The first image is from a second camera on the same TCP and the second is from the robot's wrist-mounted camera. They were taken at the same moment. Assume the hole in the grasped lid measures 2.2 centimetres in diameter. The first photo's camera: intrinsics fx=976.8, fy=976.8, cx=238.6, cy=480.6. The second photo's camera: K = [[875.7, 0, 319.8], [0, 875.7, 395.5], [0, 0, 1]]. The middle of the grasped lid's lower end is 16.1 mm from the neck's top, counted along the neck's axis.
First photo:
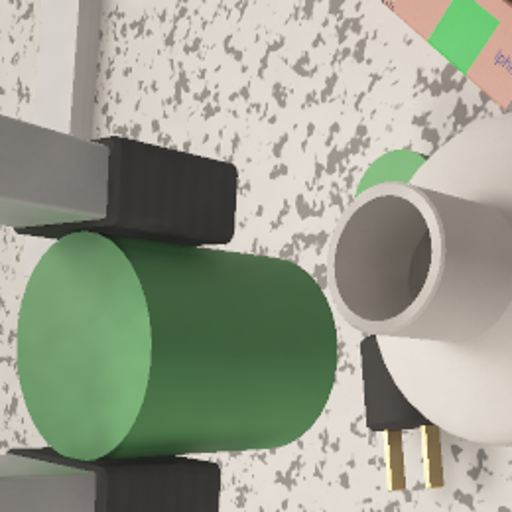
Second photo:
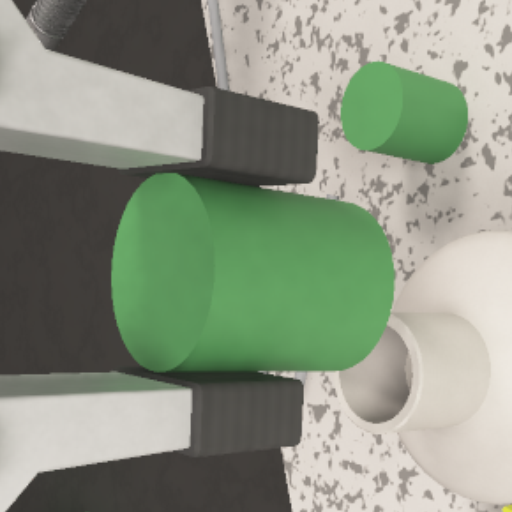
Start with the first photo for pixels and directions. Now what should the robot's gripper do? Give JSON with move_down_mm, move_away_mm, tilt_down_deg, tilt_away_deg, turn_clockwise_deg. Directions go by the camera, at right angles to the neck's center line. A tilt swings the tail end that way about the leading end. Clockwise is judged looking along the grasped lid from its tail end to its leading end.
{"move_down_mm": -14.9, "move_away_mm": -4.5, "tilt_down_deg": -1, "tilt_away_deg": 2, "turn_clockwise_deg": 0}
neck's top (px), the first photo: (380, 258)
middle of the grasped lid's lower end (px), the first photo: (265, 354)
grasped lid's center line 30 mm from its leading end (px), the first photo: (86, 348)
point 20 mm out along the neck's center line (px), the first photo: (282, 241)
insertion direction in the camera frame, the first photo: [0.73, -0.04, 0.68]
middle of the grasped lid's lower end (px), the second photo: (335, 287)
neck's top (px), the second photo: (374, 373)
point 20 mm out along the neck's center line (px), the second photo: (287, 376)
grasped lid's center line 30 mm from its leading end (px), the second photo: (166, 273)
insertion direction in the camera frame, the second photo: [0.73, -0.05, 0.68]
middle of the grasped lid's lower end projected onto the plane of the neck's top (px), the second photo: (404, 290)
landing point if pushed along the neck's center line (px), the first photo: (342, 359)

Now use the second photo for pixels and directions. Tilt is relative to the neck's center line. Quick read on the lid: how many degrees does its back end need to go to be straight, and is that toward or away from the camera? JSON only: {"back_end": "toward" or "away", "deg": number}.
{"back_end": "toward", "deg": 2.0}

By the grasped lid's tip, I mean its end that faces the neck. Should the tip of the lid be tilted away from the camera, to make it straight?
Yes
